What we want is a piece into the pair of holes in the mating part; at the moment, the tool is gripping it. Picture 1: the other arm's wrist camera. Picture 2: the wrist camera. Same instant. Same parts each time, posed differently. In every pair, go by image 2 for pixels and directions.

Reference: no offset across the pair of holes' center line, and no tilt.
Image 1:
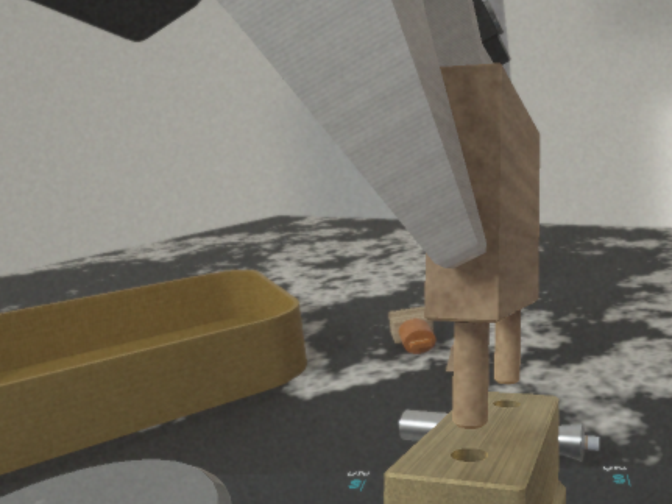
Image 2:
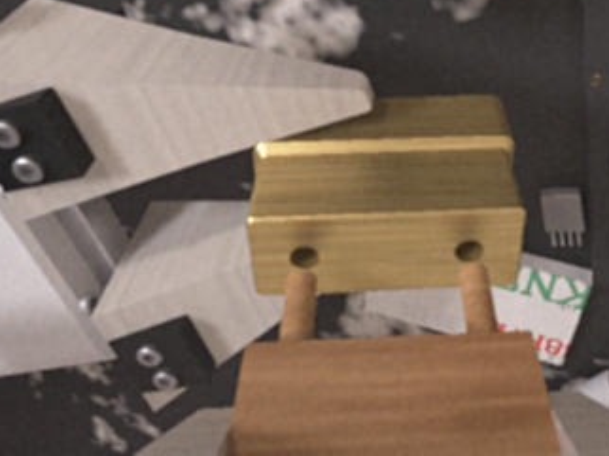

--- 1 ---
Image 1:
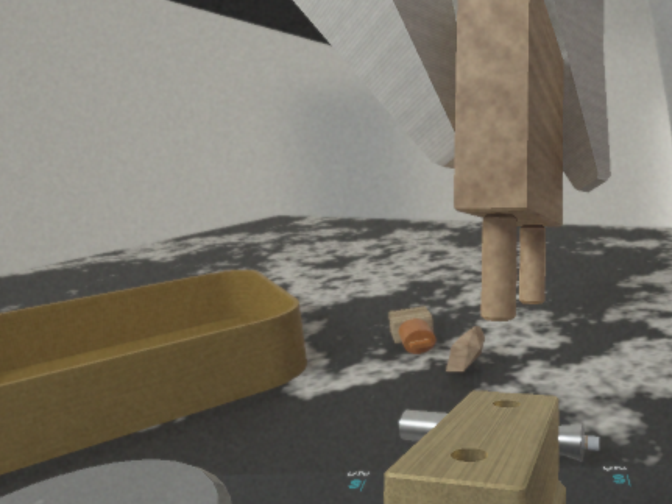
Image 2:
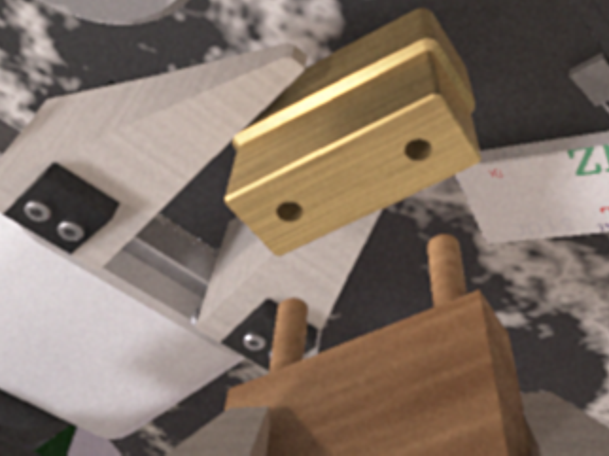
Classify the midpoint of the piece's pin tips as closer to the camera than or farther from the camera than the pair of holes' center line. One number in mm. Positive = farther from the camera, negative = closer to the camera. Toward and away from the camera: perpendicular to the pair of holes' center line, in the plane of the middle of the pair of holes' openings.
3
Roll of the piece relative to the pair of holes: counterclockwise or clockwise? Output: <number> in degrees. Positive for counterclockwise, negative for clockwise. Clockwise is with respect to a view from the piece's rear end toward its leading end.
-2
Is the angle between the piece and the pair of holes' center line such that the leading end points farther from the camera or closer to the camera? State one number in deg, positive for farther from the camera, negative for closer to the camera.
0

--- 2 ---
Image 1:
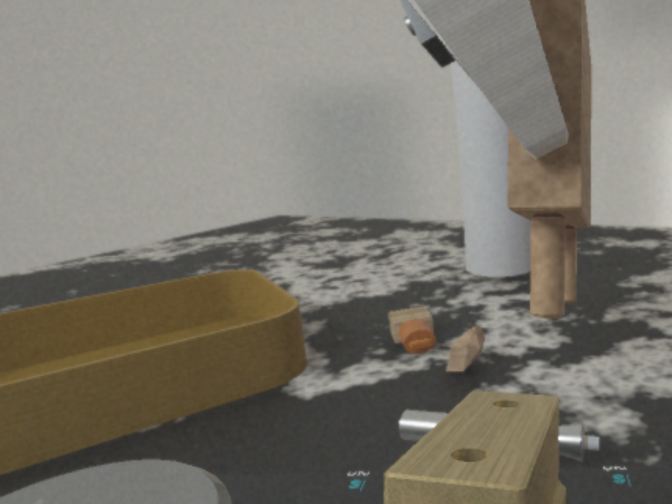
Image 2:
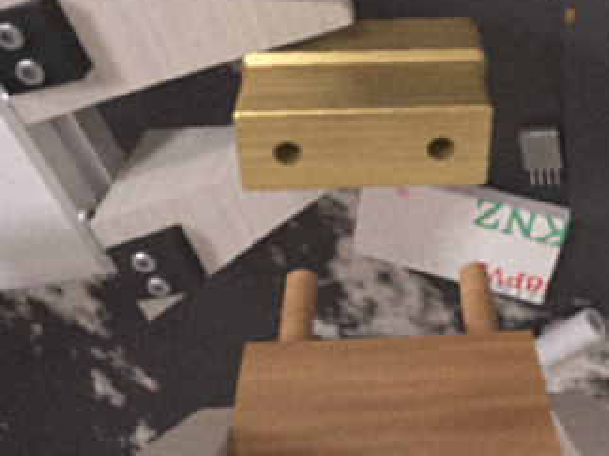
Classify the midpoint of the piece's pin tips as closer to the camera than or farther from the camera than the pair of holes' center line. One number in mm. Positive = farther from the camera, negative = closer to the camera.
10
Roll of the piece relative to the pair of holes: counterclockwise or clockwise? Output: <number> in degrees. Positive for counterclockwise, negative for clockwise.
0
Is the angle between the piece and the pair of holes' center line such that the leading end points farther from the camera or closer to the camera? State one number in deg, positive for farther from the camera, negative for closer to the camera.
0

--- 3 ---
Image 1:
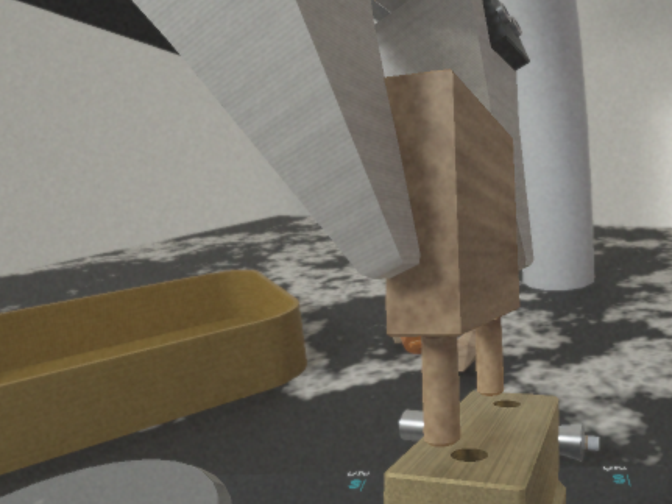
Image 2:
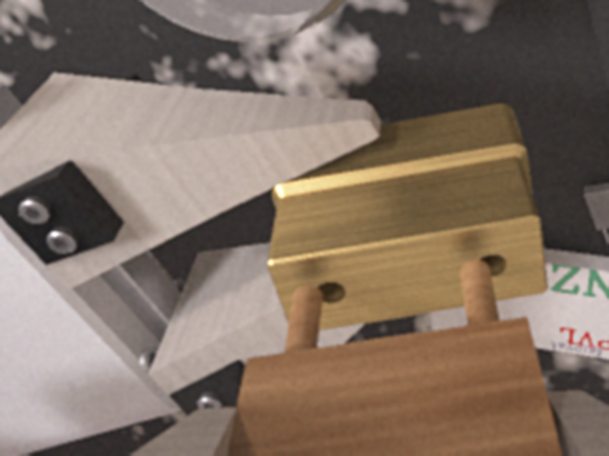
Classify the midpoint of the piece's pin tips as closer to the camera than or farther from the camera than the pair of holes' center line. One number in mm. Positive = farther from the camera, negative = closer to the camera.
-2
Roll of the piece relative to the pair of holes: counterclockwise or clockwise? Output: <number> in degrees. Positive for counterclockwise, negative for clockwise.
-1
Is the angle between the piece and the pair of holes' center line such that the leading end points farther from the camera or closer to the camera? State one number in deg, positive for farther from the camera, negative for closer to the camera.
3
